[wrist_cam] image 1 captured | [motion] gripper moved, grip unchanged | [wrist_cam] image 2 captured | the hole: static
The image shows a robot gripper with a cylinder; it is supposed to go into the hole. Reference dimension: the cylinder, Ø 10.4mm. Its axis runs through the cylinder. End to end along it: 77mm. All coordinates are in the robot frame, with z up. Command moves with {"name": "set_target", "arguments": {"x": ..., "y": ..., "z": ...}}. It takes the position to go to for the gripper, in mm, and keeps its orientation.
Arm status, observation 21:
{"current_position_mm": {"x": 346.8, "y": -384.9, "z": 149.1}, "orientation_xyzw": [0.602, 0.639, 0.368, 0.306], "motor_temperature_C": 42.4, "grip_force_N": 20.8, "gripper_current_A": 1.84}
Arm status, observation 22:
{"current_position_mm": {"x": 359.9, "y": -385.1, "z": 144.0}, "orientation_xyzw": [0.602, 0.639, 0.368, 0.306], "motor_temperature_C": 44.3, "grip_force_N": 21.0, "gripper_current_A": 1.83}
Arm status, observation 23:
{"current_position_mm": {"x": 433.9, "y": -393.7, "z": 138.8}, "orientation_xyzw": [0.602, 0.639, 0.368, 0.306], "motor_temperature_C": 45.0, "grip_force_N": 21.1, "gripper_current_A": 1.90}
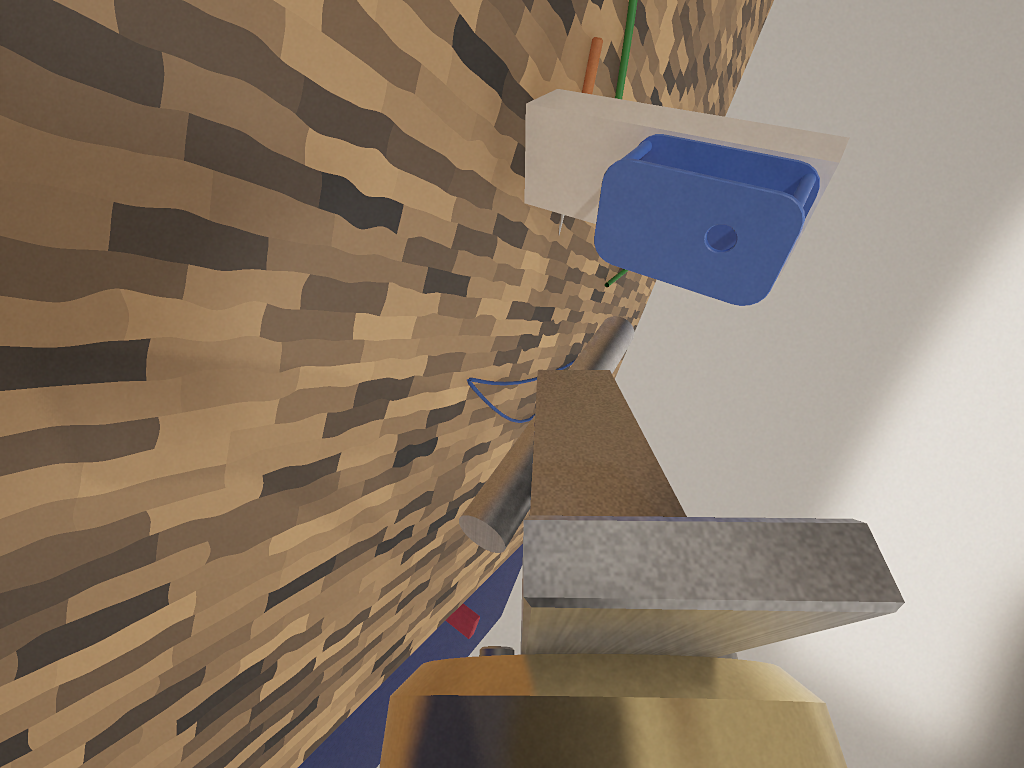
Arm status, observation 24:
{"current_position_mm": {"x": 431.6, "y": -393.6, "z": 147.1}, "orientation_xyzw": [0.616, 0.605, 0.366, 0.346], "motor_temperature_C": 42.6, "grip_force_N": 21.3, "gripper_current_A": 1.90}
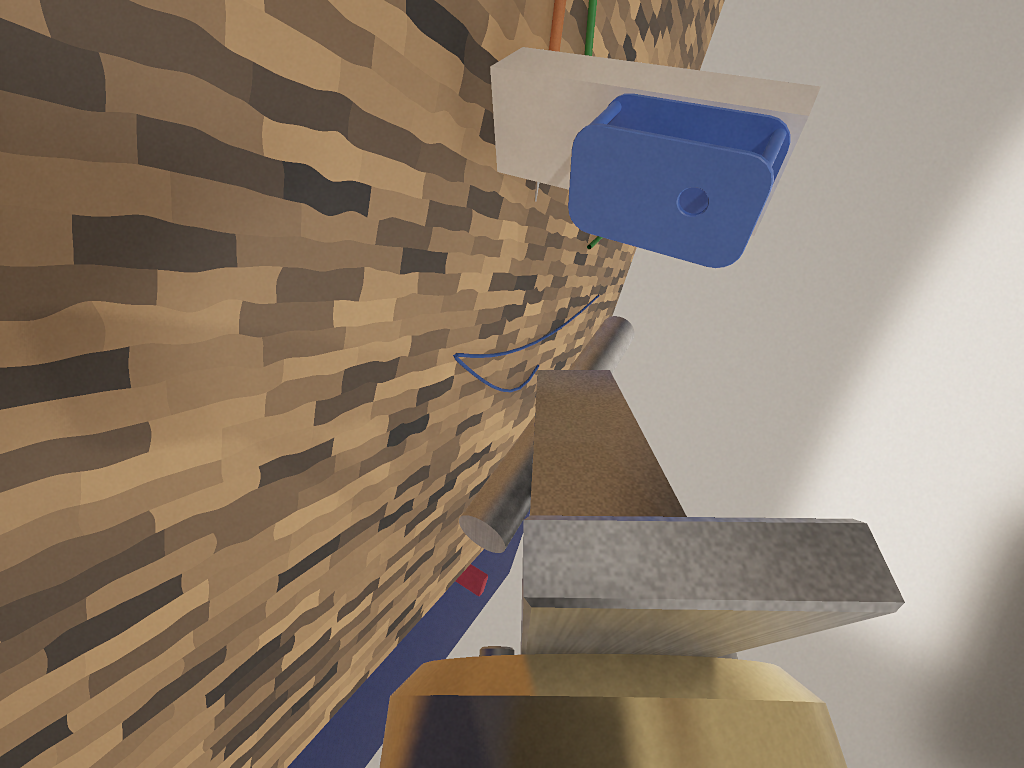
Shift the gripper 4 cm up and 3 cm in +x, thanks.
{"name": "set_target", "arguments": {"x": 461.6, "y": -393.6, "z": 187.1}}
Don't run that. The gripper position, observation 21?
{"x": 346.8, "y": -384.9, "z": 149.1}
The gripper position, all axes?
{"x": 431.6, "y": -393.6, "z": 147.1}
